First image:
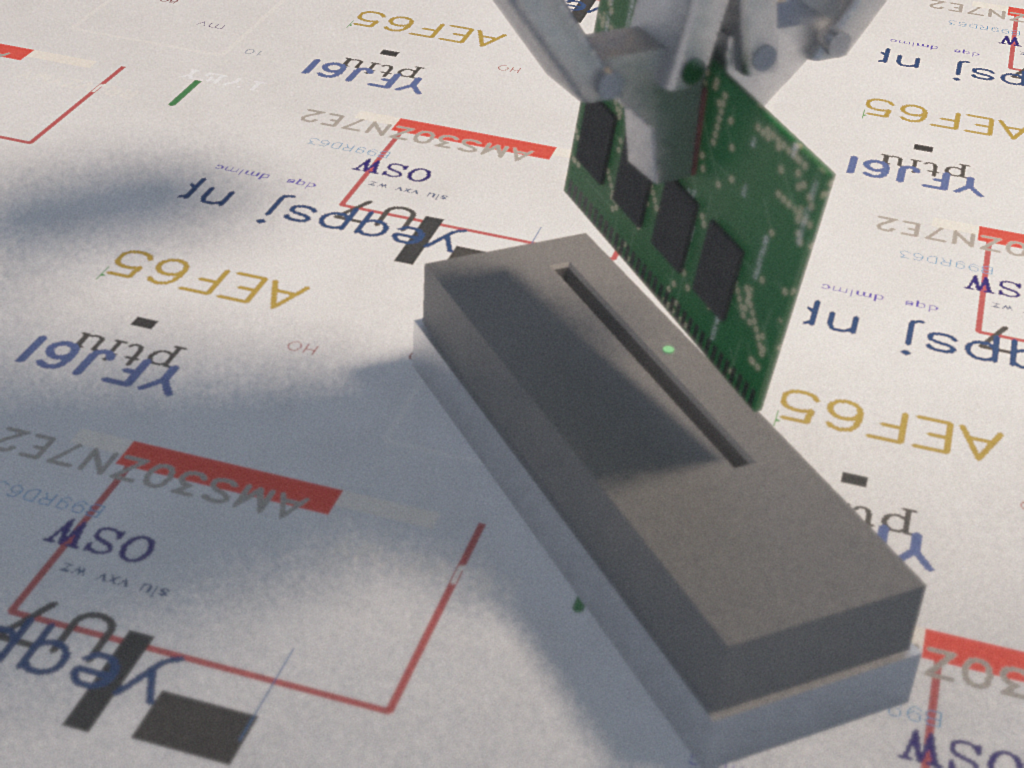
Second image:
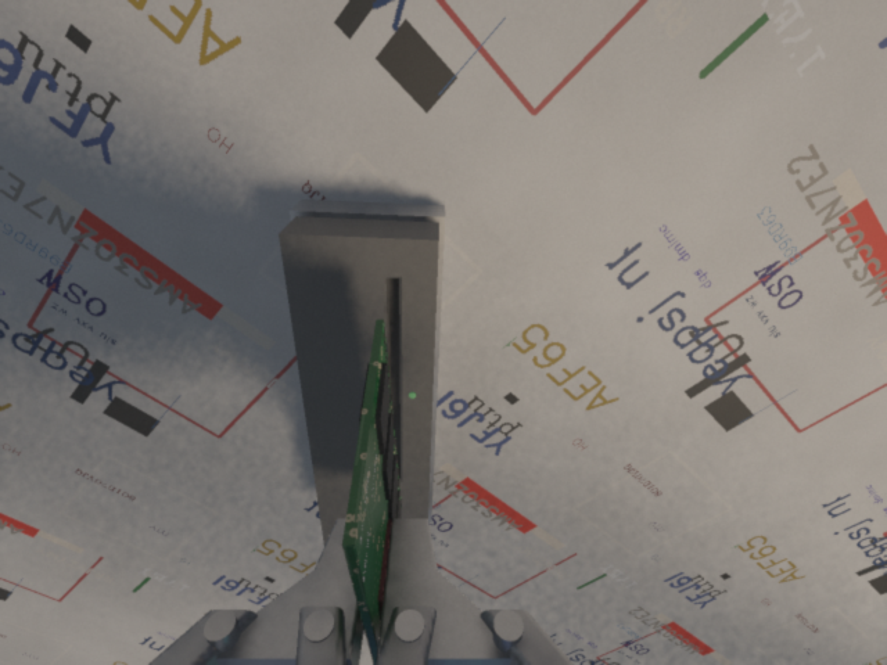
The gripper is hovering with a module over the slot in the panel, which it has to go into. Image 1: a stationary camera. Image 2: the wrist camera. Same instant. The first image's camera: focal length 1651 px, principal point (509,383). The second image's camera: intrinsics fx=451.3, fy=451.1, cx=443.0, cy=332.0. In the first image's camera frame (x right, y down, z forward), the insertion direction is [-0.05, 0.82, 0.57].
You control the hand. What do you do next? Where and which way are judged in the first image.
Tilt the module's tail end 5.3° left and 4.5° to the far side, pivoting on its leading end. Roll it 2.4° clockwise, as seen from its tail end. Shift the module 0.001 m left. Then slide it straight in.
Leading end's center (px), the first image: (655,293)
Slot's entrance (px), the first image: (644,356)
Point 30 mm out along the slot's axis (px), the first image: (662,214)
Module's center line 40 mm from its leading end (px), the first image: (702,102)
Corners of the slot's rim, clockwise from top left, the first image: (554,266), (568,263), (750,461), (734,465)
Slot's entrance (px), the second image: (394,393)
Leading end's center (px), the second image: (391,428)
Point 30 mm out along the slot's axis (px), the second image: (381,478)
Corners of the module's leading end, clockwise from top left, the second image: (376,323), (384,323), (401,502), (396,502)
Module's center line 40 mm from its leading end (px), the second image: (377,599)
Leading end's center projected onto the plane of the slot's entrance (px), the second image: (396,394)
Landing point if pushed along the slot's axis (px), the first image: (647,356)
